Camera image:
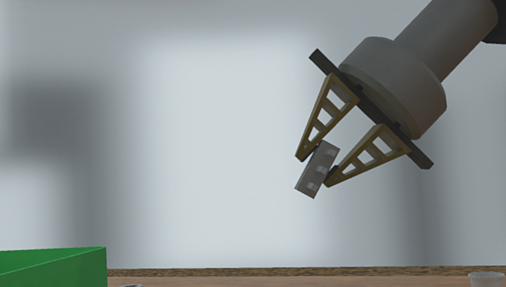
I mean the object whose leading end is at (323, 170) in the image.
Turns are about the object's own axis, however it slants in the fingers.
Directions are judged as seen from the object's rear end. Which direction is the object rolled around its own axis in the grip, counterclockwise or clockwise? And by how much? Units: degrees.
clockwise, 16°

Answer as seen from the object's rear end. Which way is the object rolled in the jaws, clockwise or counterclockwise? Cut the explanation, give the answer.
clockwise

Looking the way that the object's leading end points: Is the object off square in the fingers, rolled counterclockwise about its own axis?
no

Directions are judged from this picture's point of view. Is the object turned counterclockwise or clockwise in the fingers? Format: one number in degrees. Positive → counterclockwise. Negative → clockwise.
16
